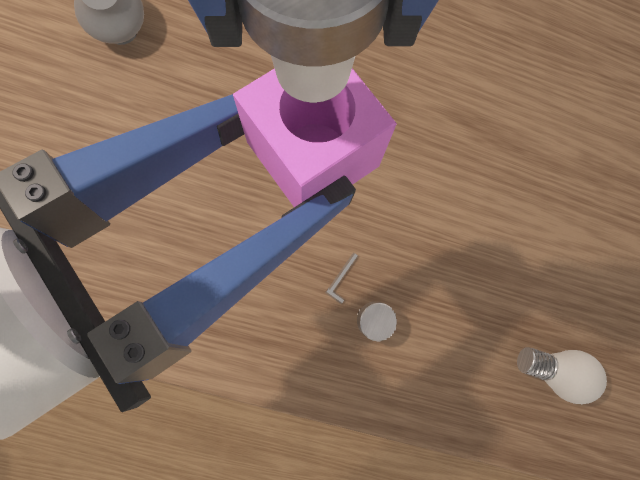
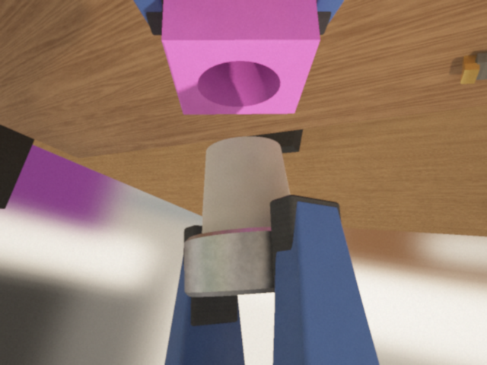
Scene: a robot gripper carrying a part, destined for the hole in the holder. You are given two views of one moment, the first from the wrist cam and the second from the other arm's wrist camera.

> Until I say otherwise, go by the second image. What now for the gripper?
Tilt the part's rear end 2 degrees left, pivoting on its leading end. Move the part 0.8 mm left and 1.6 mm away from the camera. Then slide it straight in.
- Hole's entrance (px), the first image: (317, 107)
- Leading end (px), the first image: (313, 69)
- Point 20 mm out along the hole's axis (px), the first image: (319, 71)
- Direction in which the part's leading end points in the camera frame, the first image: [-0.02, 0.26, 0.97]
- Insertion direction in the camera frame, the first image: [-0.03, 0.22, 0.98]
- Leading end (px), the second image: (243, 151)
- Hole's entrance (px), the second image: (239, 86)
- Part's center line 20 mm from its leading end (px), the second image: (248, 222)
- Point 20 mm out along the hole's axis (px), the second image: (240, 148)
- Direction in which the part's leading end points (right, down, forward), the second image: [-0.06, -0.96, 0.27]
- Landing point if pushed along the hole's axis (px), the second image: (241, 83)
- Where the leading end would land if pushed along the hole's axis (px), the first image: (312, 108)
